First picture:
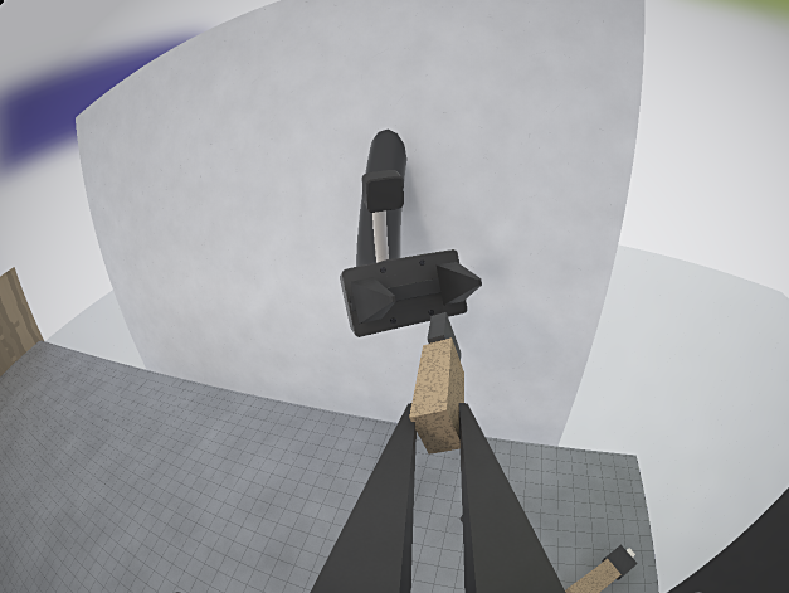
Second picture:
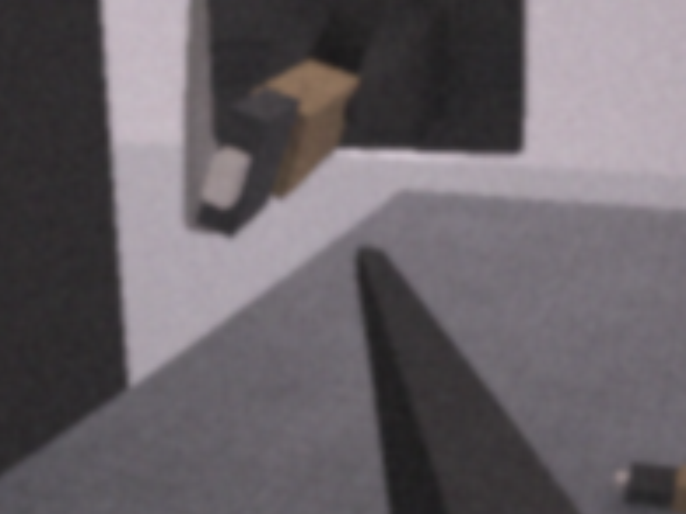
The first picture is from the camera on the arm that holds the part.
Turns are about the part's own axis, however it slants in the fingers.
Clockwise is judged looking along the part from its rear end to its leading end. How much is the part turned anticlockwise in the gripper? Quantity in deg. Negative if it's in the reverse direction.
19

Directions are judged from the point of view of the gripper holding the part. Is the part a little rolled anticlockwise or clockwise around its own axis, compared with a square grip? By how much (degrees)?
anticlockwise, 19°

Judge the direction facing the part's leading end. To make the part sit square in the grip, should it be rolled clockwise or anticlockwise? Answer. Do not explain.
anticlockwise

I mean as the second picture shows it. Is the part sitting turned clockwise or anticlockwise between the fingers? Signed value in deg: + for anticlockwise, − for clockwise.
-19
